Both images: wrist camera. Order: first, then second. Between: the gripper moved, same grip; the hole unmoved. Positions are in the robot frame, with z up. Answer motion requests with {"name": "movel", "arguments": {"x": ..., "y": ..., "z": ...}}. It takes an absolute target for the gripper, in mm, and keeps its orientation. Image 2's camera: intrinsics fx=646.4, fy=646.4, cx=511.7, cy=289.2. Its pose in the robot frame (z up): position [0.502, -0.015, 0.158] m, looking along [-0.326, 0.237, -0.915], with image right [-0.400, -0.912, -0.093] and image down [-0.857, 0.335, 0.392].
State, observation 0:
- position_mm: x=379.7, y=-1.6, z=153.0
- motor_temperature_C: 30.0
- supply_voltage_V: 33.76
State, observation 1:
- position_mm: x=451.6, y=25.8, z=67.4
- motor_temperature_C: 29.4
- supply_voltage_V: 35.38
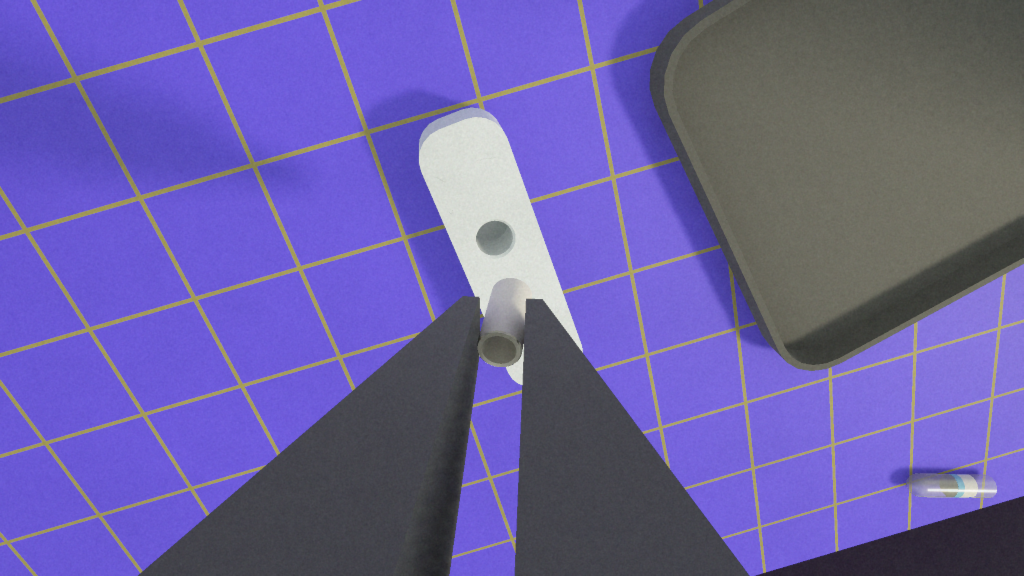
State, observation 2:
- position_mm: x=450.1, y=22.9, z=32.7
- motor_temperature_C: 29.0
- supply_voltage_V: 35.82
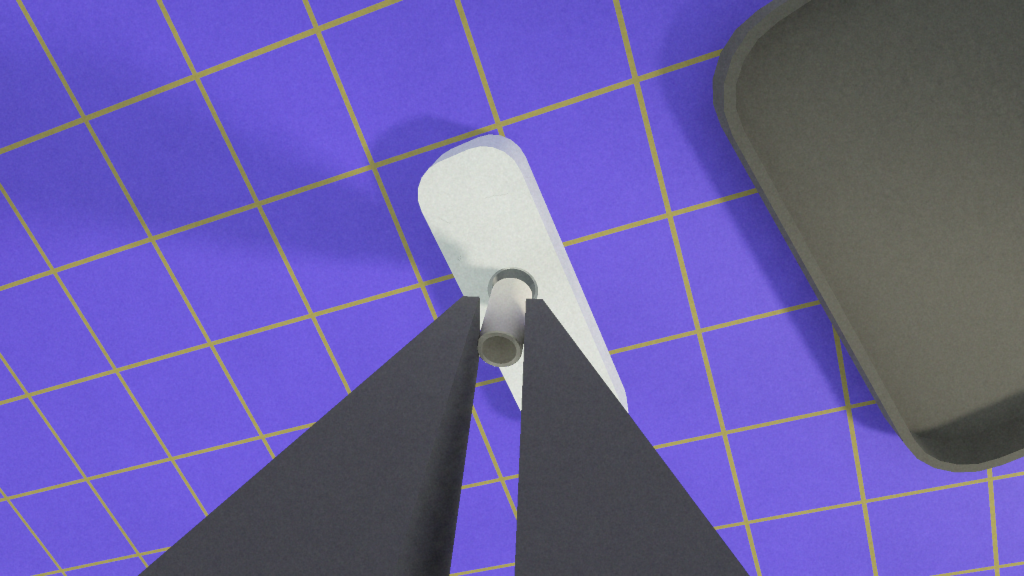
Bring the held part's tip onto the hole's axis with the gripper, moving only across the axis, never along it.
{"name": "movel", "arguments": {"x": 450.1, "y": 22.9, "z": 32.7}}
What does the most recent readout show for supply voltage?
35.82 V
